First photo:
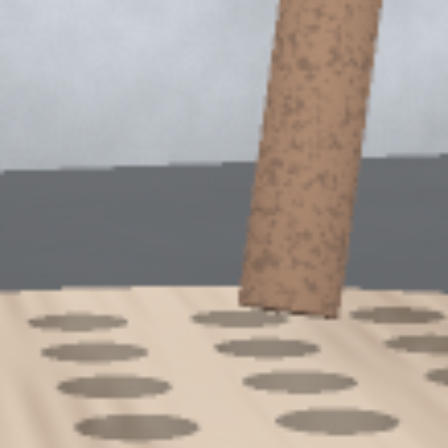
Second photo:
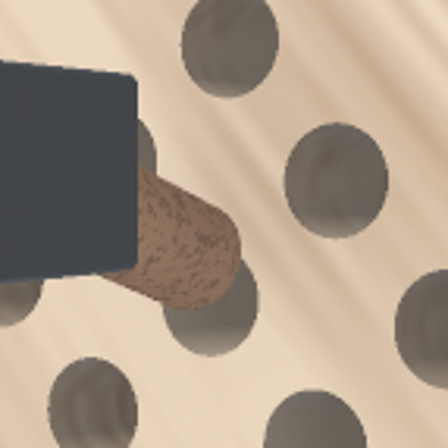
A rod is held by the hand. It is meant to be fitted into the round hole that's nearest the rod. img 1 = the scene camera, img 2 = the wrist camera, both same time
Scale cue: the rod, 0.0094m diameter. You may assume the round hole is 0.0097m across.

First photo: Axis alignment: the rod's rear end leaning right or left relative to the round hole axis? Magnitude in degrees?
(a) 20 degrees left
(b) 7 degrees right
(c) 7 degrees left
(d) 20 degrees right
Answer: b

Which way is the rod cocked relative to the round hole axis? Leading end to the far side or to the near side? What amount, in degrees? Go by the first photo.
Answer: 12 degrees to the near side

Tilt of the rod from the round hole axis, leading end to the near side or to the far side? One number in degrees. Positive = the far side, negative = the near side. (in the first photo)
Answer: -12

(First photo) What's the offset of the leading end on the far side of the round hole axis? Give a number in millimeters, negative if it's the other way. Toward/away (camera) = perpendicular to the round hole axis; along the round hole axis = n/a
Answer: 3

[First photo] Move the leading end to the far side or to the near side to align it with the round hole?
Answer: Near side

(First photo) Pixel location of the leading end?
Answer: (288, 311)

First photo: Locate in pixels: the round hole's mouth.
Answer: (267, 348)

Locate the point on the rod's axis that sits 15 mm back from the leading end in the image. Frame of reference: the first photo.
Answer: (310, 148)

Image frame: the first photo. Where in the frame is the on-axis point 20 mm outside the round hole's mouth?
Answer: (269, 124)

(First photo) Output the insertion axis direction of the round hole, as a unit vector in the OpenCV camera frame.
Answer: [-0.01, 0.97, 0.24]

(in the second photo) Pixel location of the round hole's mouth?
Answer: (209, 300)

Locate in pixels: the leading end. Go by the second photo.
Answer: (192, 256)

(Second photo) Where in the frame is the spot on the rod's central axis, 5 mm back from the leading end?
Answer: (163, 242)

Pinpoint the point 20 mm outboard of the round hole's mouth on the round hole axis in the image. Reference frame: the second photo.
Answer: (80, 306)

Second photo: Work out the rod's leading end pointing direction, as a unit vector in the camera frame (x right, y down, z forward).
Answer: [0.52, 0.27, 0.81]

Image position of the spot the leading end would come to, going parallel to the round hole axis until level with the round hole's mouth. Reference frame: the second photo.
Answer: (208, 256)

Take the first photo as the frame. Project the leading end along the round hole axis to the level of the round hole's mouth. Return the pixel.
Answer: (287, 341)

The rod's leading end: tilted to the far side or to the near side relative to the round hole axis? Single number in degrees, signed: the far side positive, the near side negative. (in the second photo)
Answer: 1
